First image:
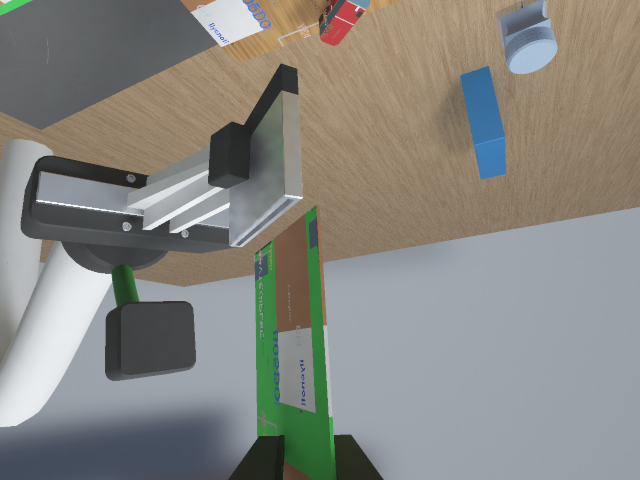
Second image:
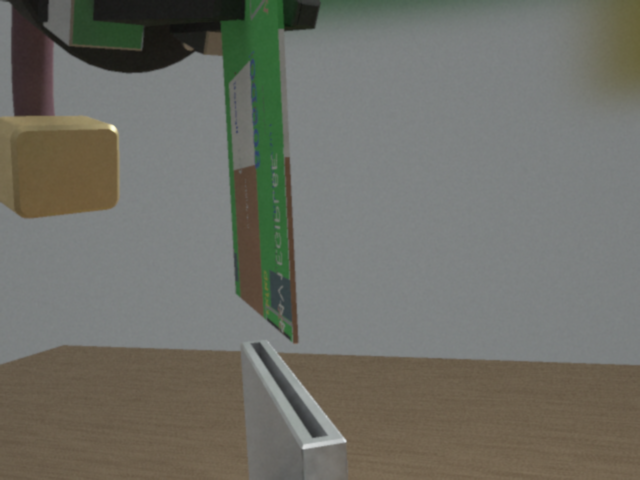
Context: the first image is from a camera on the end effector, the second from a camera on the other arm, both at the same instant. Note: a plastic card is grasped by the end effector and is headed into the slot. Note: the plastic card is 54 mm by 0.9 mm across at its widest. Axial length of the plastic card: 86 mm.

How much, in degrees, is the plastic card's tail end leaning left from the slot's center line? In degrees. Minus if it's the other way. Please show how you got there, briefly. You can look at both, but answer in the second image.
Tip at [260, 314]
50 mm back along its center line: [247, 61]
If it were straight, that would be at [244, 61]
The difference has a component of 2.8 px right
At about 5.16 px/mm, that's 2.8 / 5.16 = 0.5 mm
Its tail end leans asin(0.5 / 50) = 1° that way, so its tip points left
Final answer: -1
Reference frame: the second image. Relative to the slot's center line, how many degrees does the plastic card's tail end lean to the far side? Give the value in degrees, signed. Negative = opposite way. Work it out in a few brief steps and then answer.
Tip at [260, 314]
50 mm back along its center line: [247, 61]
If it were straight, that would be at [244, 61]
The difference has a component of 0.1 px to the near side
At about 1.1 px/mm, that's 0.1 / 1.1 = 0.1 mm
Its tail end leans asin(0.1 / 50) = 0° that way
Final answer: 0
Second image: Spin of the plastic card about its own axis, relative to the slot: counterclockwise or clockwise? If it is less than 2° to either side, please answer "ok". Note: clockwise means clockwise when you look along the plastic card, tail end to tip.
Counterclockwise
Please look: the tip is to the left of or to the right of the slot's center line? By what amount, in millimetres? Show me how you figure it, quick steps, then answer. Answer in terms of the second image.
Tip at [260, 314], slot at [279, 378]
Gap along the axis ≈ 7.9 mm
Pushed straight in, it lands at [263, 352]
Its miss has a component of 14.7 px left
Scale that way ≈ 5.33 px/mm
Offset = 14.7 / 5.33 = 2.8 mm
Final answer: Left, 2.8 mm
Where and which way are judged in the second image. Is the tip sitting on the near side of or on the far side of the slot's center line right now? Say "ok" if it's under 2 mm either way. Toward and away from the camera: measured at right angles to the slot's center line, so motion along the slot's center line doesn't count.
Far side
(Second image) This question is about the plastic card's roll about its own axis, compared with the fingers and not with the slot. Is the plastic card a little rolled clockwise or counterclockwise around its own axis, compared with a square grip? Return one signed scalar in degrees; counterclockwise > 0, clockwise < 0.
-24
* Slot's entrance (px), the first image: [259, 226]
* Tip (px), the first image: [280, 233]
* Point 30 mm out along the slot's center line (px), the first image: [260, 311]
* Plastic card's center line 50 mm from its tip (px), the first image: [286, 406]
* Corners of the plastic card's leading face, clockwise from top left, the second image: [236, 295], [240, 295], [296, 342], [291, 342]
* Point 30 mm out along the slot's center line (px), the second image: [269, 205]
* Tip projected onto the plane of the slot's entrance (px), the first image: [280, 209]
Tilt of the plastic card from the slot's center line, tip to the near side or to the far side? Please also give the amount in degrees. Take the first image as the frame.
0°
